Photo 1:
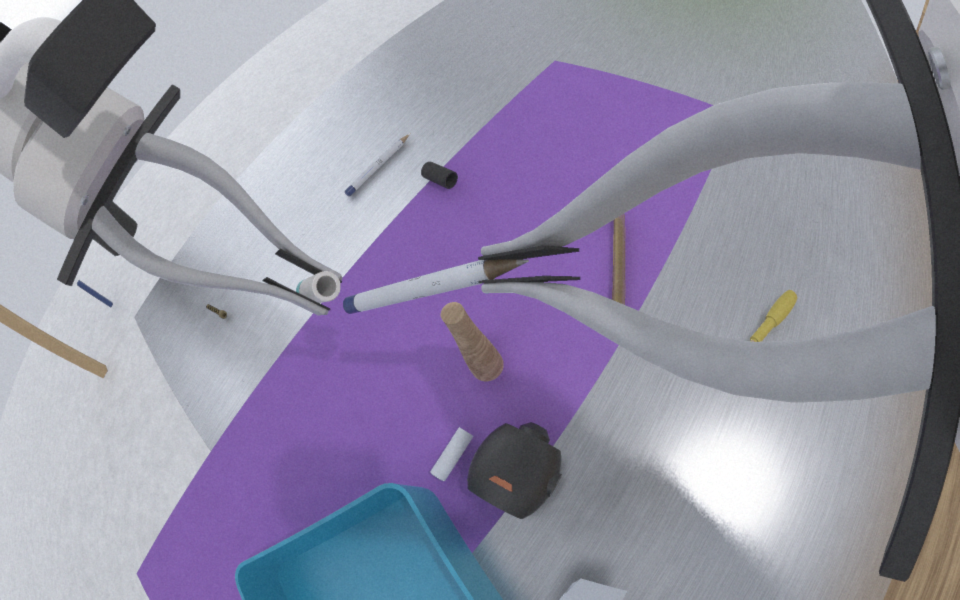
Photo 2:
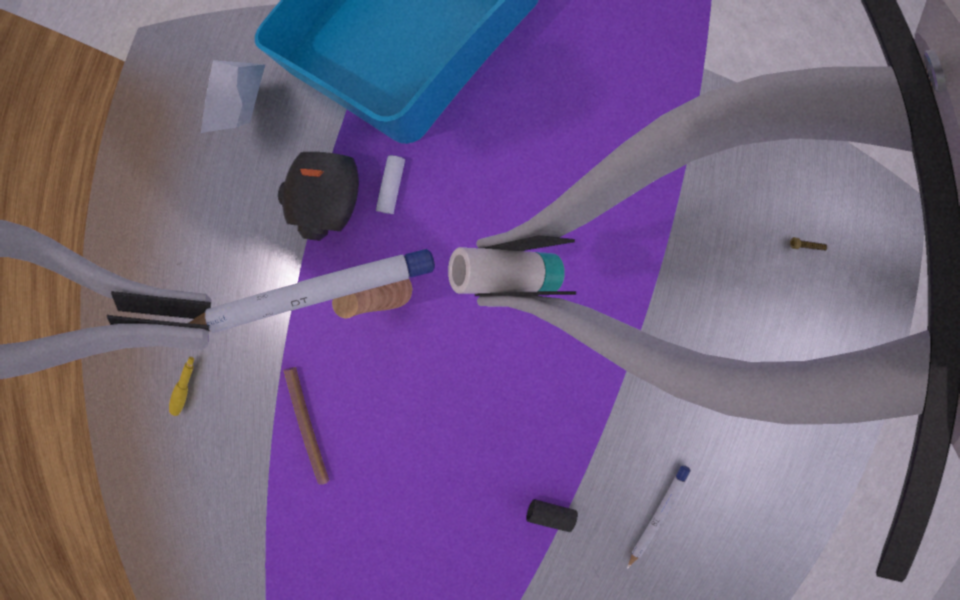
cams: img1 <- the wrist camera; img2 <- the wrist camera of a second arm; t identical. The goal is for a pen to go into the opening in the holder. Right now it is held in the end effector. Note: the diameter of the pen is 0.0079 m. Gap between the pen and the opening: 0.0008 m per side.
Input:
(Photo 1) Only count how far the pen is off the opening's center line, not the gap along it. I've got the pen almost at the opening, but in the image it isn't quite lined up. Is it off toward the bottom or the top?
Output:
bottom
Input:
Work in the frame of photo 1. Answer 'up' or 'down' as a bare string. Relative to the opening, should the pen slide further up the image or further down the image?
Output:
up
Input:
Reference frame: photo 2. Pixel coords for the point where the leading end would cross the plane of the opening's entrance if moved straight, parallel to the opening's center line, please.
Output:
(440, 260)
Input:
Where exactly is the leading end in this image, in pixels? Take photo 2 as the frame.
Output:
(432, 259)
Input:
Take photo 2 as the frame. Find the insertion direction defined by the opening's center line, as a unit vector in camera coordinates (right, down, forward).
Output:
[0.86, -0.01, 0.51]
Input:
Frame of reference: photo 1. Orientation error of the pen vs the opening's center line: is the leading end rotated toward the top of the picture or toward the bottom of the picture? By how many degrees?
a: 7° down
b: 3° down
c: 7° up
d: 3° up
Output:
b
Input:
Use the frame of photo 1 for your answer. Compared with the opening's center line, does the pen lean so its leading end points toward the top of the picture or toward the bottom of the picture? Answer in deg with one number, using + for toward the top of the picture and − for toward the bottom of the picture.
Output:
-3
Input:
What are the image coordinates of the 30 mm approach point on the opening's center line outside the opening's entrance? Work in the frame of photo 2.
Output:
(358, 268)
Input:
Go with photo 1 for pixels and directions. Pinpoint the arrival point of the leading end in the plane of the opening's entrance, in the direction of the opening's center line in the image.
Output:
(346, 305)
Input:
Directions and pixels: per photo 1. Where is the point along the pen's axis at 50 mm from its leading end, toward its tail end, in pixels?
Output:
(432, 284)
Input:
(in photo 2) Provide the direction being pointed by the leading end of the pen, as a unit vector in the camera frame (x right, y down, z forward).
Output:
[0.93, -0.26, 0.27]
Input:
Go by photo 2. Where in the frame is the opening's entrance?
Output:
(457, 270)
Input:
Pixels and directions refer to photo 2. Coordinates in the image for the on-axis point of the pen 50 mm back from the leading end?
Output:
(280, 300)
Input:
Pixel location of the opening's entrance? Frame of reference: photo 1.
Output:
(326, 286)
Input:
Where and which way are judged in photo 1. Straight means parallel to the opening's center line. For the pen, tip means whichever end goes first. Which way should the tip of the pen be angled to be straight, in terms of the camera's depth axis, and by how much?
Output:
Away from the camera, 20°
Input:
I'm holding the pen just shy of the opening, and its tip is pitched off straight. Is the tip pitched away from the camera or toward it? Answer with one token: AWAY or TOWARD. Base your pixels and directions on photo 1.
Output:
TOWARD
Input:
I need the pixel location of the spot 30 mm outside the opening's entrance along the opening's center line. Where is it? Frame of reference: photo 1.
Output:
(348, 279)
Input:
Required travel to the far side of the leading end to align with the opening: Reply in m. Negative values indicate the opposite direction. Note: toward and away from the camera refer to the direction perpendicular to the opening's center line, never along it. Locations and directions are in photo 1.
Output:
-0.0074
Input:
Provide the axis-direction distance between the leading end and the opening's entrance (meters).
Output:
0.0029 m
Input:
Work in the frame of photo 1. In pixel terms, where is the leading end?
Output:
(348, 305)
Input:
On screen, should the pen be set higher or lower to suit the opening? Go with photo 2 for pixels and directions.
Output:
lower
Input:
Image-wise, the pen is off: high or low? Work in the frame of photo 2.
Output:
High
